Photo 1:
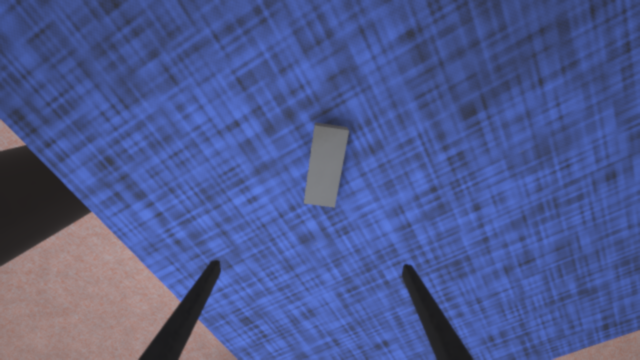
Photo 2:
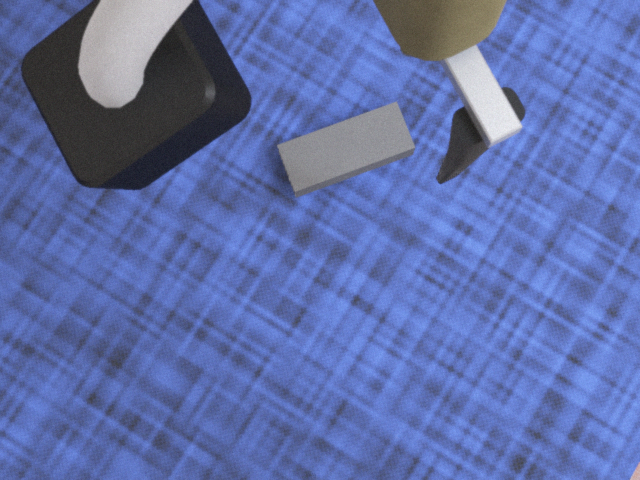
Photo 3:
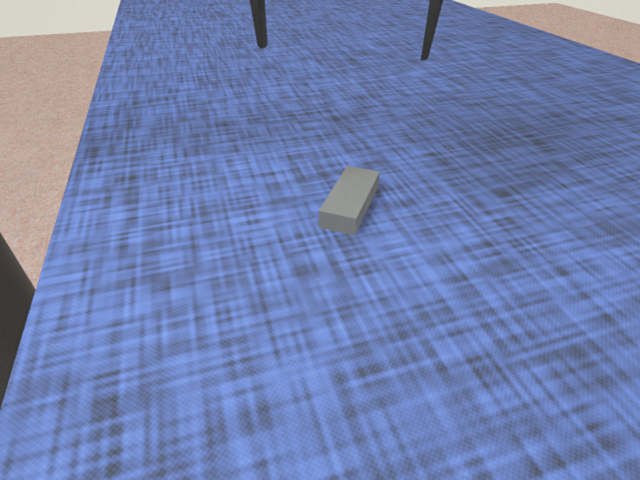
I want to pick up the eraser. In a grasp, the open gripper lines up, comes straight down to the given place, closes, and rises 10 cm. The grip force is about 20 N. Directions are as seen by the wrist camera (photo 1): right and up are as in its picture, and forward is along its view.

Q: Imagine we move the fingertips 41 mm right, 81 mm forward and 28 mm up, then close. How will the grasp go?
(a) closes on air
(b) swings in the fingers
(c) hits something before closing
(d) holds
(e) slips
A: c

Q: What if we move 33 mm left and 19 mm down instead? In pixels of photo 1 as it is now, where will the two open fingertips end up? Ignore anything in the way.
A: (135, 314) and (318, 317)

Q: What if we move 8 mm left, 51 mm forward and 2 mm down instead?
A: (240, 240) and (361, 243)

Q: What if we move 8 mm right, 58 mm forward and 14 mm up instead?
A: (269, 211) and (385, 214)
